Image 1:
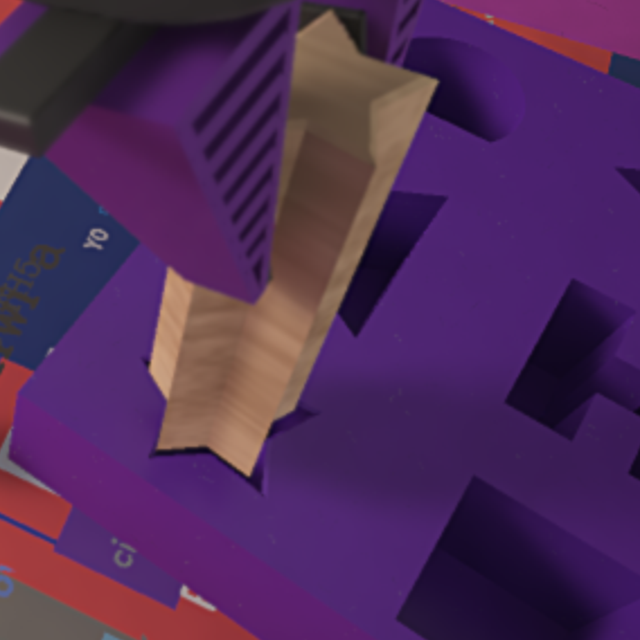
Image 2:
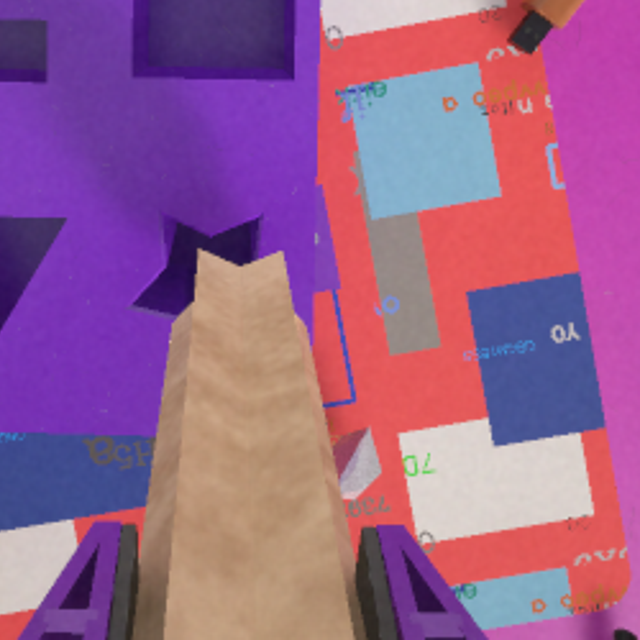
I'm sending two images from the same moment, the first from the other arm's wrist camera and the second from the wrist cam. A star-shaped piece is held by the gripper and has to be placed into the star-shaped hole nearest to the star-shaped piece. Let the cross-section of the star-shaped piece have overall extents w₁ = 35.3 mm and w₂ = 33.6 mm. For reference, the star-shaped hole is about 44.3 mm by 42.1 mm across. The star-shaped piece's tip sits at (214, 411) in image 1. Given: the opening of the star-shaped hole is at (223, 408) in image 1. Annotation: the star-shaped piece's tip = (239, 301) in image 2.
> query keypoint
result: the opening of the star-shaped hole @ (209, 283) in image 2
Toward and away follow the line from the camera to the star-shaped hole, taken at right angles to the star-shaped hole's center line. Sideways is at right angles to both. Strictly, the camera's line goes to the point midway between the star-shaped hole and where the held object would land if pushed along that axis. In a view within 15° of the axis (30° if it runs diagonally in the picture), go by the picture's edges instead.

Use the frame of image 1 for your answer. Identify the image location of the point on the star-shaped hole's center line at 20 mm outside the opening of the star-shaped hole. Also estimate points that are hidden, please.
(242, 373)
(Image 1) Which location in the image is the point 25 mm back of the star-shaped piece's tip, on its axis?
(230, 361)
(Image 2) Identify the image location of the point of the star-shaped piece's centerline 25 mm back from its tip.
(241, 353)
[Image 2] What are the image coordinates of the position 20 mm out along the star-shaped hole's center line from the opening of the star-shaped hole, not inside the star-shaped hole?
(207, 312)
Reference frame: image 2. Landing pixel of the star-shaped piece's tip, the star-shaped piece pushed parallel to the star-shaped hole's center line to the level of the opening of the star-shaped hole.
(239, 285)
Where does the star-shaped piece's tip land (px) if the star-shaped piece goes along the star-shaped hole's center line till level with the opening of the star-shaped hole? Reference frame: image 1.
(204, 430)
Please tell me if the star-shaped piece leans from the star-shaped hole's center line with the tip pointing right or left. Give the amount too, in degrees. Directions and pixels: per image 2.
1° left
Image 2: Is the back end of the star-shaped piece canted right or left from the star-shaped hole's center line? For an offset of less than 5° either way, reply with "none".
none
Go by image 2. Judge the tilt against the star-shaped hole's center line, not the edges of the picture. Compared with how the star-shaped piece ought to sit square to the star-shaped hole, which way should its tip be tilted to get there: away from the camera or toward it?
Away from the camera
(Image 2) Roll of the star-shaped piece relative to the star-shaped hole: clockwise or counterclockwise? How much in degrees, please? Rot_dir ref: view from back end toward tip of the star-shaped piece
0°
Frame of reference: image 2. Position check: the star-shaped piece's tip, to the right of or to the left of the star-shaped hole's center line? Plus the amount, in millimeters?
8 mm right
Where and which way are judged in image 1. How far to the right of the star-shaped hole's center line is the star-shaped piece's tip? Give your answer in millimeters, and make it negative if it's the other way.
-1
